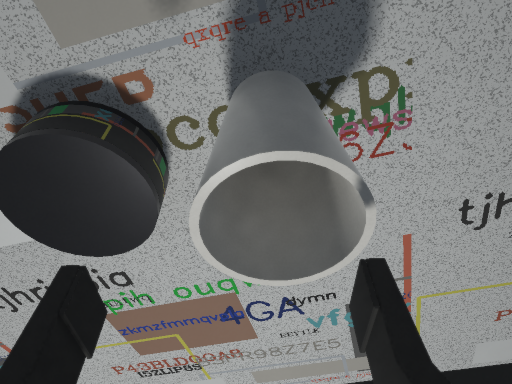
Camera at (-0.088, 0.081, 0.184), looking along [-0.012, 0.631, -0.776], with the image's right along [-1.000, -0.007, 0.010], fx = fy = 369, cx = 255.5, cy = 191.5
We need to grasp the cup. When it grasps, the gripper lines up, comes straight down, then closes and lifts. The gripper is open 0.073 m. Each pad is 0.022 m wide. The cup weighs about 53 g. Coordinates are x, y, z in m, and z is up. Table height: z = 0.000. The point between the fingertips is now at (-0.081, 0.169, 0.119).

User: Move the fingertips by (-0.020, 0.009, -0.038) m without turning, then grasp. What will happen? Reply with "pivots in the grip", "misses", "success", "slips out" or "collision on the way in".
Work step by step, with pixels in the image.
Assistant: Open fingertips: (188, 220) and (379, 216)
Their height above the table: 0.082 m
Way in: clear.
The fingers overlap it by 0.009 m from their tips.
Width at the pads: 0.065 m
Once gripped, the pads press on it head-on.
Weight: about 53 g
Center of mass: (275, 156), 0.004 m horizontally from the middle of where it's gripped
The pads can hold that.
Answer: success

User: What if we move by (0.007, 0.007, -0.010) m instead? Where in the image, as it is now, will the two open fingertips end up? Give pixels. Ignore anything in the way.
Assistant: (90, 276) and (319, 271)
